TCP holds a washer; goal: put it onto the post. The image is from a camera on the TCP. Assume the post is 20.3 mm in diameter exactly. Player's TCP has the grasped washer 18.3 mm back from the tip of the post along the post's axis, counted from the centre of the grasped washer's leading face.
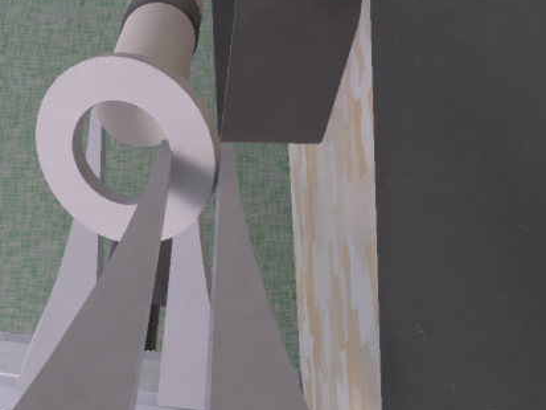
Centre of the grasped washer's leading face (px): x=129, y=147
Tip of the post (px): x=139, y=109
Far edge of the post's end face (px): x=129, y=145
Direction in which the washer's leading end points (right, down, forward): [0.39, -0.29, 0.88]
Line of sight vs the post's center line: 30 deg
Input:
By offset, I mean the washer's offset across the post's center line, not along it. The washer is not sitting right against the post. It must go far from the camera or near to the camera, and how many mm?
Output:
Far from the camera, by 1.5 mm.
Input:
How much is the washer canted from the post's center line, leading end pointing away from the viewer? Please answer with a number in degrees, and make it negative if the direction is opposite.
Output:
7
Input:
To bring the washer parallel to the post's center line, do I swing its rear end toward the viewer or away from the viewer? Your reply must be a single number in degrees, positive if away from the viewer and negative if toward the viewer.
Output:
7
